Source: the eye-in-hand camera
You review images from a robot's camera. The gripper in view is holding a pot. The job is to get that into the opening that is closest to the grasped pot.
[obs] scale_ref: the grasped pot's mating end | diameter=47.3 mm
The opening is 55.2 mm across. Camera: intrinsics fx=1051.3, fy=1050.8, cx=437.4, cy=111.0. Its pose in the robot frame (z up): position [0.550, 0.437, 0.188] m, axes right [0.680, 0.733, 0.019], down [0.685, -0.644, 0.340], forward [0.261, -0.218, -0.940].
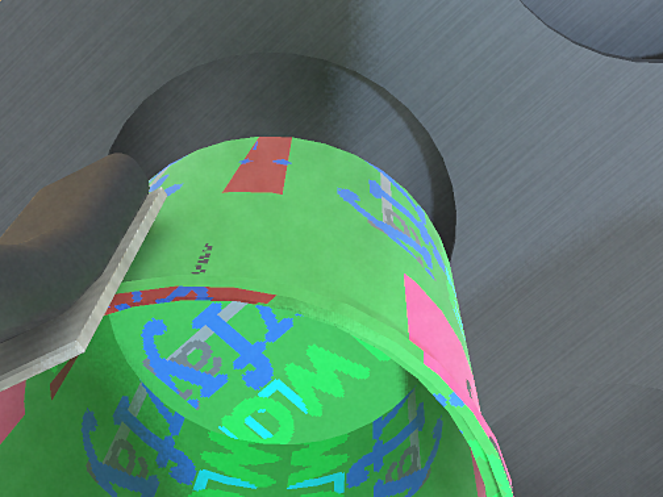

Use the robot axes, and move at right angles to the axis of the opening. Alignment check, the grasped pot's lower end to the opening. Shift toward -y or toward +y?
-y
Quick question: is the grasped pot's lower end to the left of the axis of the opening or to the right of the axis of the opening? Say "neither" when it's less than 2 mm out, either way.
Right
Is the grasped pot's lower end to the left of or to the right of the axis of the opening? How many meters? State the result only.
Right, 0.0028 m
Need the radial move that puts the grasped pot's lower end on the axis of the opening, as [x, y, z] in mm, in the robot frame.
[-2.2, -1.6, 0.0]
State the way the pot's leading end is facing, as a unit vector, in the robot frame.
[0.00, 0.00, -1.00]
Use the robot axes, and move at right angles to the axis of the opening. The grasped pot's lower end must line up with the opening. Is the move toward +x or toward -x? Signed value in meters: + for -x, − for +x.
0.0022
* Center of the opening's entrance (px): (278, 223)
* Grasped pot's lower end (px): (278, 299)
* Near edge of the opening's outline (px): (320, 59)
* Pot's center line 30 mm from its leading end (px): (243, 441)
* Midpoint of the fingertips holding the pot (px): (255, 420)
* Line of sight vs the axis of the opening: 27°
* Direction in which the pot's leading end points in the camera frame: [-0.02, -0.34, 0.94]
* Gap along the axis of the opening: 0.0224 m
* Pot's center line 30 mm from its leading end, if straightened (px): (243, 441)
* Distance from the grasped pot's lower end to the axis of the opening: 0.0028 m
